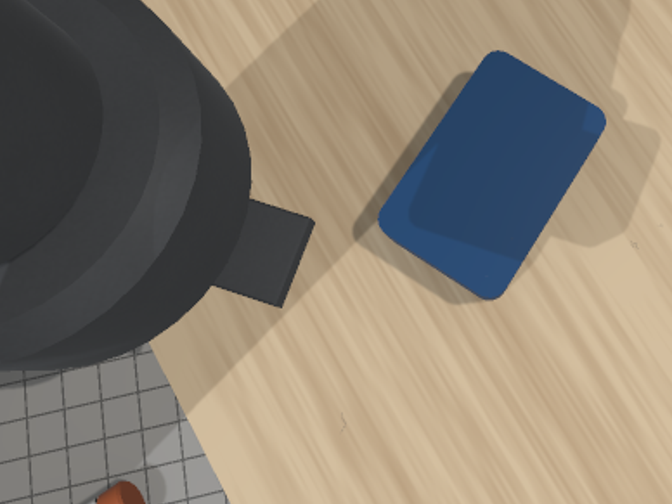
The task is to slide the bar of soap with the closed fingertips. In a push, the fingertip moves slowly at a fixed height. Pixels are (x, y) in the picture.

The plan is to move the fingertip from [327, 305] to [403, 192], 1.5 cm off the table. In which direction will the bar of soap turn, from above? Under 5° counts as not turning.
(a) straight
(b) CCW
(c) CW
c
